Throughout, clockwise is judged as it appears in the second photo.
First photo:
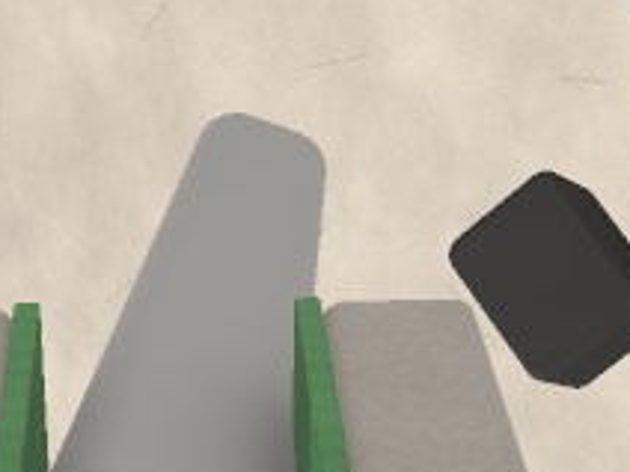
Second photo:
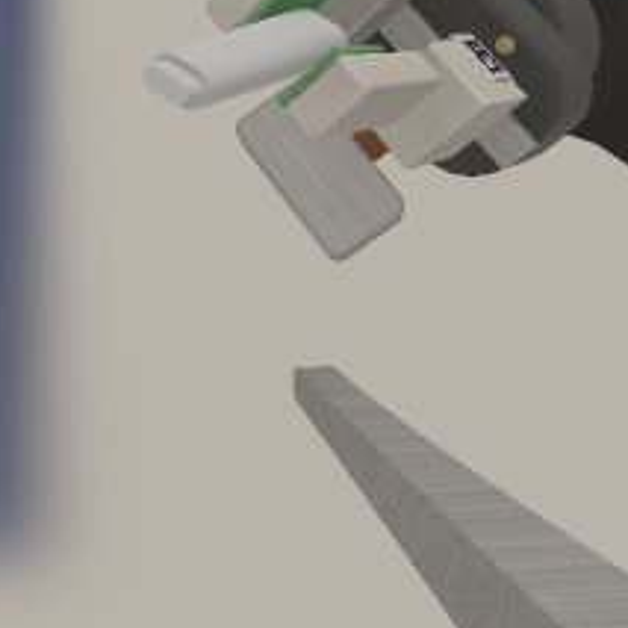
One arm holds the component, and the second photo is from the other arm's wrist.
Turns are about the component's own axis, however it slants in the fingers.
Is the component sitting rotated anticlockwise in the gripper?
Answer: yes
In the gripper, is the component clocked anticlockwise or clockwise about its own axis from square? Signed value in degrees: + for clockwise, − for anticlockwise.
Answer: -18.8
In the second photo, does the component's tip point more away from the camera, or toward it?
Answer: toward
